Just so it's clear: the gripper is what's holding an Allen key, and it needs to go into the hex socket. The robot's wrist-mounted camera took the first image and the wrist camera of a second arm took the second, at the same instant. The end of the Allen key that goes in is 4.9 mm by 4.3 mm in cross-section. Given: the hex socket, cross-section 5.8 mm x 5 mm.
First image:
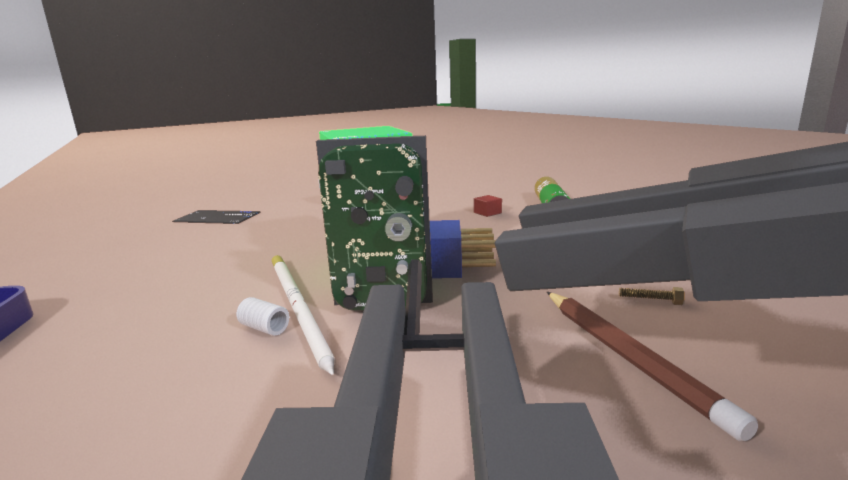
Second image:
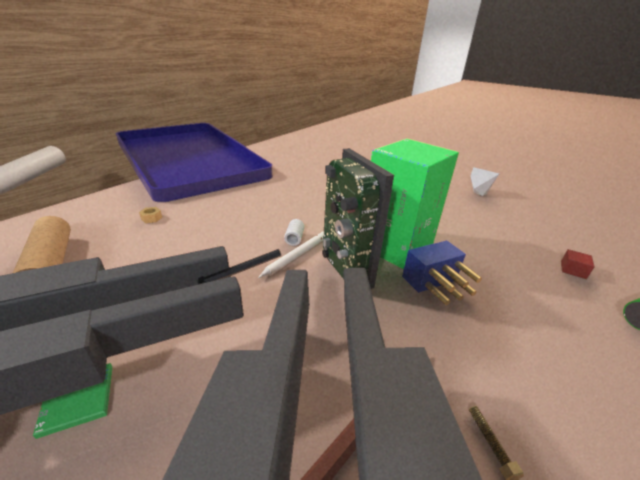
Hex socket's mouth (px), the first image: (397, 229)
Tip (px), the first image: (415, 263)
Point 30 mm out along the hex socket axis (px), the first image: (392, 251)
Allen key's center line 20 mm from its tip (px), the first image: (413, 294)
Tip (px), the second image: (280, 252)
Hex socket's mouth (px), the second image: (339, 229)
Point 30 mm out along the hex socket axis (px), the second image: (296, 238)
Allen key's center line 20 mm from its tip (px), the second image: (247, 265)
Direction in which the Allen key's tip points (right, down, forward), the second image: [0.89, -0.35, 0.28]
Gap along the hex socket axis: 44.2 mm
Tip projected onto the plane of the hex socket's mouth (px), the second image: (346, 237)
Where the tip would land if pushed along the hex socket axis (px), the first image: (419, 228)
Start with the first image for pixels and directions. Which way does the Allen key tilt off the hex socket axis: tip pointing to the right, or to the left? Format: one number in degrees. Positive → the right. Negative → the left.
-3
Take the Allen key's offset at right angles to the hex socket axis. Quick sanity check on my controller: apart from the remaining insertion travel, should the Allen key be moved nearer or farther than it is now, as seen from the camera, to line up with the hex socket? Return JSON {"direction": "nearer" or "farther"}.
{"direction": "farther"}
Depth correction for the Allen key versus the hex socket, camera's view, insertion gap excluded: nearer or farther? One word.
farther
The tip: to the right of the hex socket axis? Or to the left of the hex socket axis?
Right
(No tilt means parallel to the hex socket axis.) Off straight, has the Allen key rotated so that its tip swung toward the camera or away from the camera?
Toward the camera
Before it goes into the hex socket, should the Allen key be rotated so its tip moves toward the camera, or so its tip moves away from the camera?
It should be rotated so its tip moves away from the camera.
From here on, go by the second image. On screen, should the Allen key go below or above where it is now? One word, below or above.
above
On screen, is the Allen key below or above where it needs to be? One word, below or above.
below
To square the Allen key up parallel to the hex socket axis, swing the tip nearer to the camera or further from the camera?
Further
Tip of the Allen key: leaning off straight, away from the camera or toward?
Toward
